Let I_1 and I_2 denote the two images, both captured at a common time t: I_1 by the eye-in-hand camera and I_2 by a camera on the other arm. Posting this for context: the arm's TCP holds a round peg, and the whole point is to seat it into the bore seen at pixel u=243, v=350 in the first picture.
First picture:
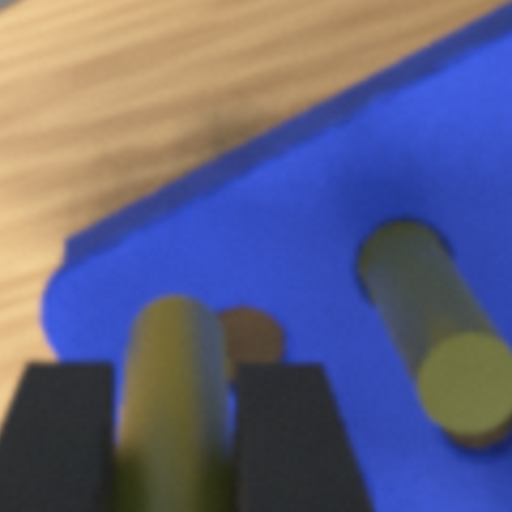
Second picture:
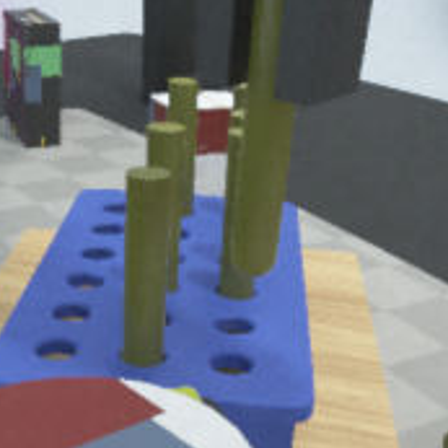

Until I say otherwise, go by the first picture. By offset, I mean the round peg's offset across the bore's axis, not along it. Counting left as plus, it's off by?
5.9 mm
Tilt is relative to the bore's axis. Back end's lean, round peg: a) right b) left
b
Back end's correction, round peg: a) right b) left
a
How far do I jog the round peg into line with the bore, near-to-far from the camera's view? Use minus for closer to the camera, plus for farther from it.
+10.3 mm
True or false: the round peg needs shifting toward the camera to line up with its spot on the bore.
False
